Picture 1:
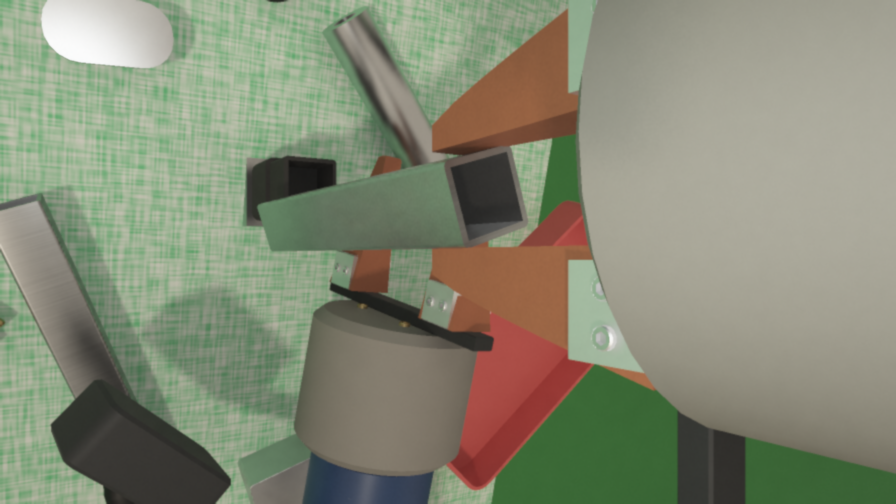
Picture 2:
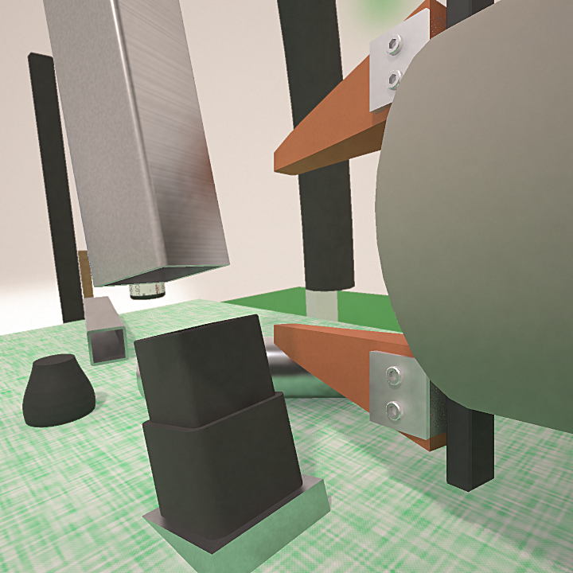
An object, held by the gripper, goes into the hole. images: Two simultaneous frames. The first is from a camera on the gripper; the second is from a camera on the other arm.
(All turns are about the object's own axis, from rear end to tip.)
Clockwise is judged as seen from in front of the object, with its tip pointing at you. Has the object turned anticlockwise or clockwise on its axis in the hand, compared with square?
clockwise

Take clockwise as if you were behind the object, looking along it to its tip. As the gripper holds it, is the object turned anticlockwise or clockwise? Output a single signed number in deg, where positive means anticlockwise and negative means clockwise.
17

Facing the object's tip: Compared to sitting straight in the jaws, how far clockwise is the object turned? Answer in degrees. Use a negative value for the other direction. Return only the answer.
17

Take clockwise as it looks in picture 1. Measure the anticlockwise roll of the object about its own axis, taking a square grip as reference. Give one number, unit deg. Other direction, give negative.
17
